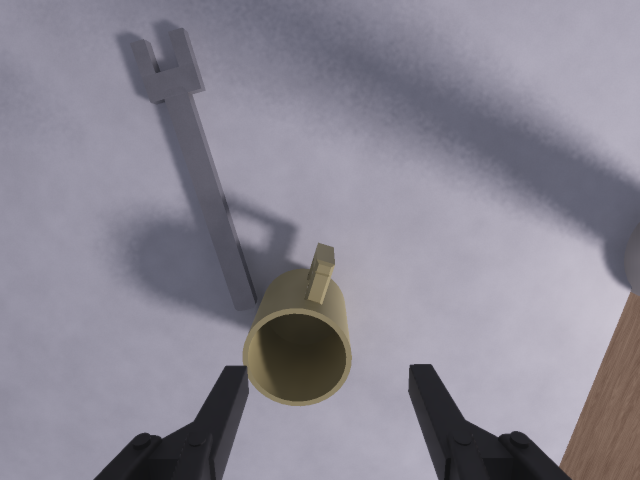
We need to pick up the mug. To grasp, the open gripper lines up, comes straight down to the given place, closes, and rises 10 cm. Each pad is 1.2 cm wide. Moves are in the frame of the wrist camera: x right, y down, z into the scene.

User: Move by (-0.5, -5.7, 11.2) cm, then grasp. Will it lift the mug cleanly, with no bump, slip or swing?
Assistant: No.

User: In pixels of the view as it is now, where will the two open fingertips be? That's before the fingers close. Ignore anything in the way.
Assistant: (272, 233) and (361, 231)

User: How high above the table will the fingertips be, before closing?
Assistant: 3.8 cm
